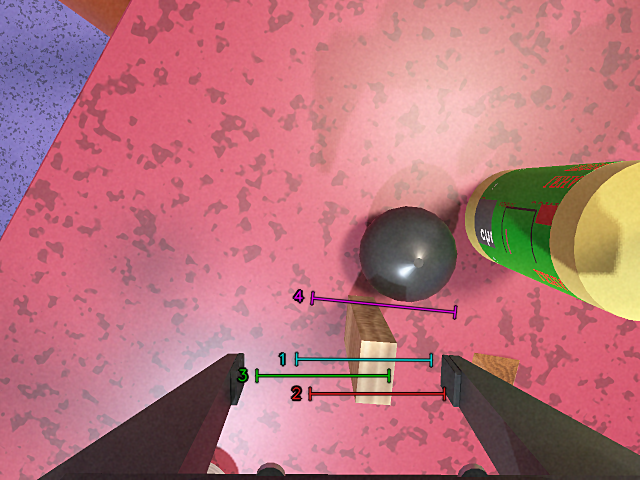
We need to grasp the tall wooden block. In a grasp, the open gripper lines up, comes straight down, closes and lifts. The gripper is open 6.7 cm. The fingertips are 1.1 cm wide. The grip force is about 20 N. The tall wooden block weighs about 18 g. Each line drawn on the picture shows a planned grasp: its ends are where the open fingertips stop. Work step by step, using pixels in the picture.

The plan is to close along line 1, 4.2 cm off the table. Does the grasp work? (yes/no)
Open fingertips: (296, 359) and (431, 360)
Way in: clear.
The fingers overlap it by 3.0 cm from their tips.
Width at the pads: 1.5 cm
Once gripped, the pads press on it head-on.
Weight: about 18 g
Center of mass: (365, 341), 0.7 cm horizontally from the middle of where it's gripped
The pads can hold that.
Answer: yes
